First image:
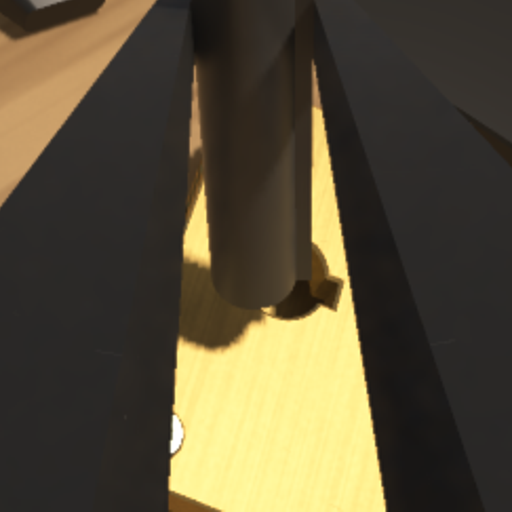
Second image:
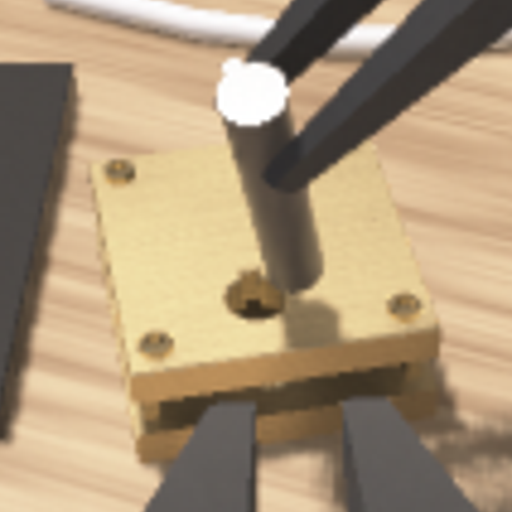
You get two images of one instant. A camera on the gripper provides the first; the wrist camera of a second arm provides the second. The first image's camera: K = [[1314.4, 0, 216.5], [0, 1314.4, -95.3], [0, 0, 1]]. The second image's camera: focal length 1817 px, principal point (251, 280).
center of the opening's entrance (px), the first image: (284, 273)
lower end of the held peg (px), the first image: (253, 272)
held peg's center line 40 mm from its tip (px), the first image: (244, 44)
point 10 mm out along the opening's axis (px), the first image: (304, 246)
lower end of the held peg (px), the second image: (295, 266)
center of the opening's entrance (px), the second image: (257, 296)
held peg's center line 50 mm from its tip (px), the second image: (257, 117)
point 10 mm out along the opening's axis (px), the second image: (255, 256)
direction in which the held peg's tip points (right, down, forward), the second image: [0.14, 0.44, 0.89]
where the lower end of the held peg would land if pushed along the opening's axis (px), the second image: (295, 311)
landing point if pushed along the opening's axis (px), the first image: (234, 301)
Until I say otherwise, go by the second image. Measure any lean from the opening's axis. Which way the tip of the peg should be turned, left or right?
It should be turned to the left.
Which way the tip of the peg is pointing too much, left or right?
It points too much to the right.
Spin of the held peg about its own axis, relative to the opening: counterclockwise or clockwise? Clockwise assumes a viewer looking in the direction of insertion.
counterclockwise
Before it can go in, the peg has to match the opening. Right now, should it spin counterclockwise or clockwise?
clockwise
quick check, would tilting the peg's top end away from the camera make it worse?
no
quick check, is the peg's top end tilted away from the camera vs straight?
no
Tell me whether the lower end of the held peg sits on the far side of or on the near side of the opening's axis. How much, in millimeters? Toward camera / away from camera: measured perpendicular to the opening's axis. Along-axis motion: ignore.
near side, 4.0 mm
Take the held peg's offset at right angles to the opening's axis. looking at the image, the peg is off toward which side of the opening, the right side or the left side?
the right side
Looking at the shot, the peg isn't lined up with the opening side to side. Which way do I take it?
Left
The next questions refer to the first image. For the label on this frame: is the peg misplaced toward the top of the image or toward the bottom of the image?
Bottom
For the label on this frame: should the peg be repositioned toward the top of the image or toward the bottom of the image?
Top
